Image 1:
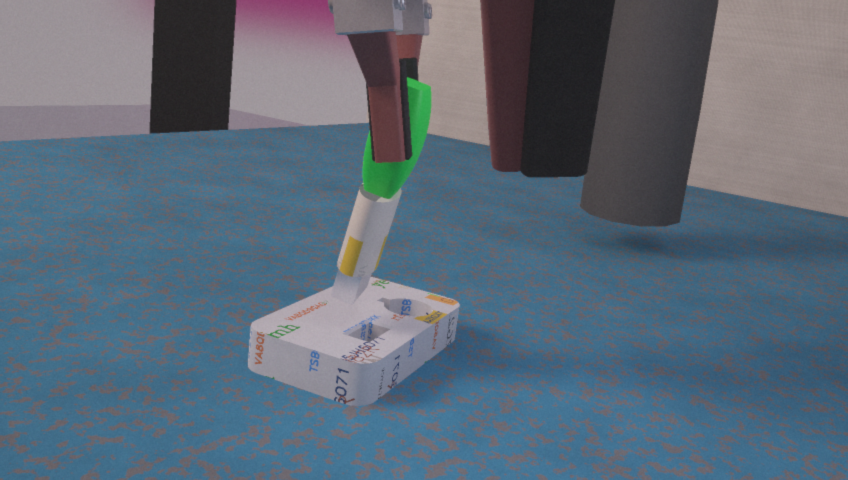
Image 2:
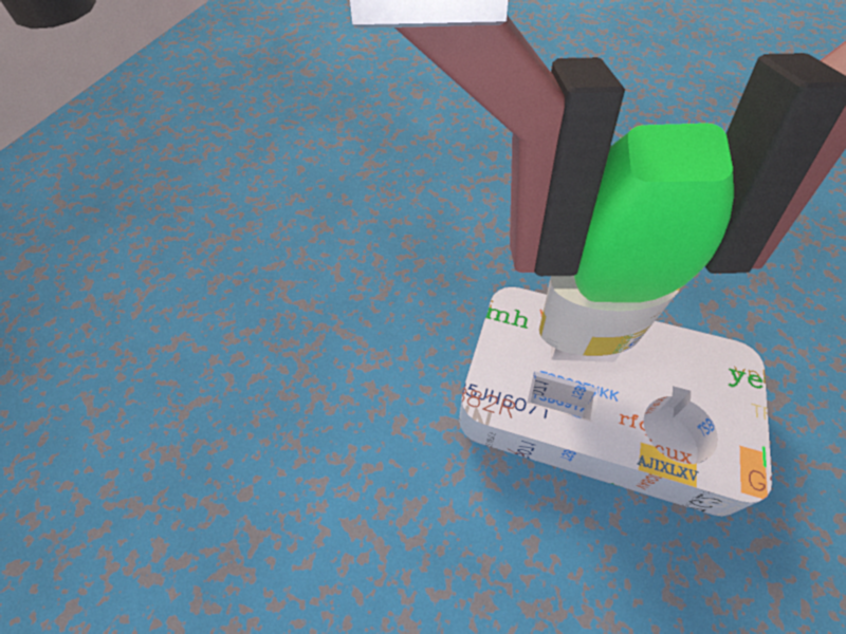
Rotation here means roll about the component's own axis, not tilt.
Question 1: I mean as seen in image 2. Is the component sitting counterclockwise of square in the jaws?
no
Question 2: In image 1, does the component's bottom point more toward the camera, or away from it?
away
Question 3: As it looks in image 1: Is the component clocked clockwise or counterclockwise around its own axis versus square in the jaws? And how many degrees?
5° clockwise
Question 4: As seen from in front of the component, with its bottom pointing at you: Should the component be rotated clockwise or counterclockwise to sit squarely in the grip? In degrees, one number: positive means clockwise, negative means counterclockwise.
5
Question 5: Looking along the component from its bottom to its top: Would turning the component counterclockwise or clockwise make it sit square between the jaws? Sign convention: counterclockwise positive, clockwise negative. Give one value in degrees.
-5
